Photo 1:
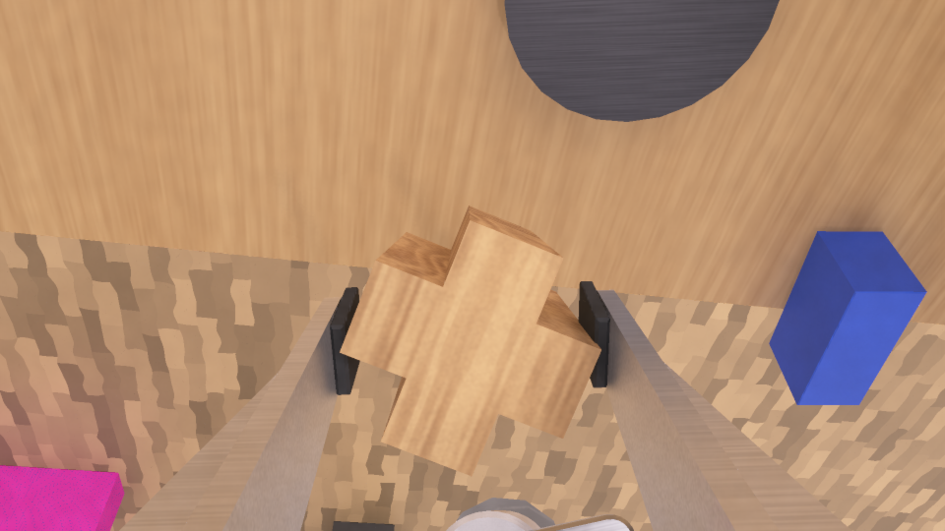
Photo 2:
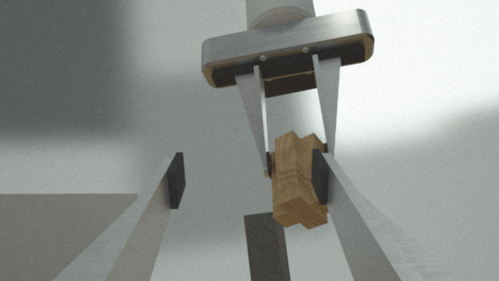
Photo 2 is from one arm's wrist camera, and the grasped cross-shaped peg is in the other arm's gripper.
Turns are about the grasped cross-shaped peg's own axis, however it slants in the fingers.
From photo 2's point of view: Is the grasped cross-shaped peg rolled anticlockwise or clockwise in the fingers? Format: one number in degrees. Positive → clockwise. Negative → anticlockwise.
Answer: -23

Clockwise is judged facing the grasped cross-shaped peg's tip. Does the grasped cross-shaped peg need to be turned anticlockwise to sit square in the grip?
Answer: No

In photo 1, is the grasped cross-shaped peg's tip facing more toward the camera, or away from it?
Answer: Away
